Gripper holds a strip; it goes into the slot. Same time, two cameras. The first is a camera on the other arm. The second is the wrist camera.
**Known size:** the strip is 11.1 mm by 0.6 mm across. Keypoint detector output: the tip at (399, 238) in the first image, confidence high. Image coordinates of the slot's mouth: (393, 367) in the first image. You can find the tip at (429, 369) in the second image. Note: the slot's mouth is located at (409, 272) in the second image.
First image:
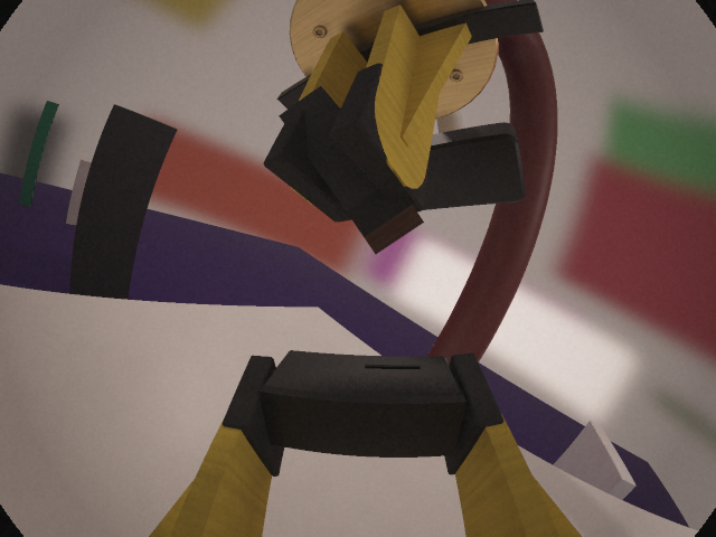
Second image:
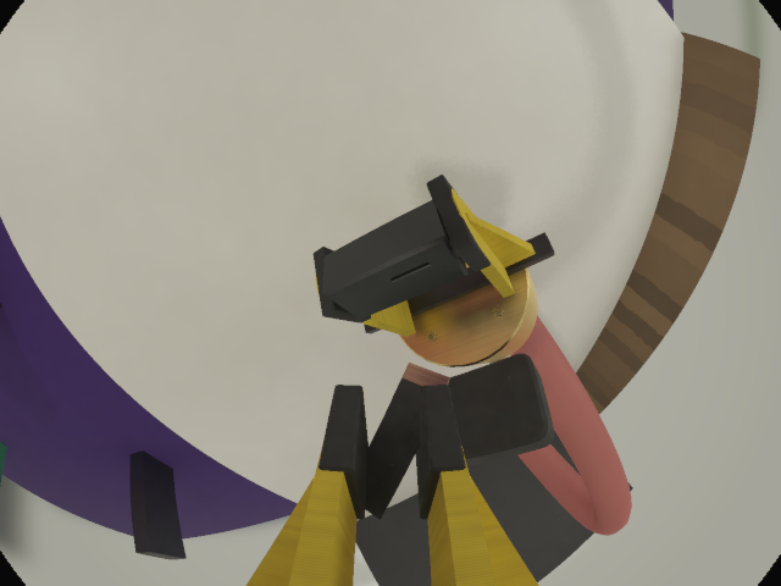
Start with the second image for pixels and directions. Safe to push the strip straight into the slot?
No. Tilt the strip's rear end 33° to the right and 13° toward the viewer, pivoting on its tip. Shift the strip 0.07 cm to the left and 0.15 cm toward the viewer. Then push it straight in.
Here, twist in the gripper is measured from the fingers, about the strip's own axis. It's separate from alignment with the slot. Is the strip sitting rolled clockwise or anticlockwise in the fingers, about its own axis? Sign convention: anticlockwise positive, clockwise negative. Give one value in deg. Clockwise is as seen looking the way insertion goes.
32
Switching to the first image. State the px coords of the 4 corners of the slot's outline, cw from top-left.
(366, 364), (419, 365), (420, 368), (366, 367)
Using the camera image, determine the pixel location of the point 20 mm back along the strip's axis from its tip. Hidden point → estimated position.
(341, 154)
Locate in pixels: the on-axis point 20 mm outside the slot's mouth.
(397, 277)
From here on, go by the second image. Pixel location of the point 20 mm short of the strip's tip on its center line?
(391, 449)
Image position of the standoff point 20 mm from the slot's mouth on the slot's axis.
(420, 337)
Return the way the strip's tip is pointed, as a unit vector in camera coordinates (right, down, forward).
[0.42, -0.86, 0.29]
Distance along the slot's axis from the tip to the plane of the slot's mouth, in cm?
2.78 cm
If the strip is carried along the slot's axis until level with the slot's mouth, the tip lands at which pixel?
(412, 275)
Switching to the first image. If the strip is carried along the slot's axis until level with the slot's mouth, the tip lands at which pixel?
(394, 370)
